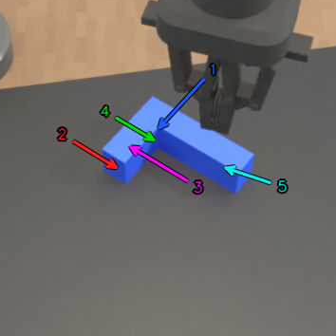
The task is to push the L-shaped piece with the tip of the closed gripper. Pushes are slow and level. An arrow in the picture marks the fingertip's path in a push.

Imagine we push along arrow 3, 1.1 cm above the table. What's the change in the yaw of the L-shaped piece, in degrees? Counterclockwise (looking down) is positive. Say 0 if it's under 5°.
-18
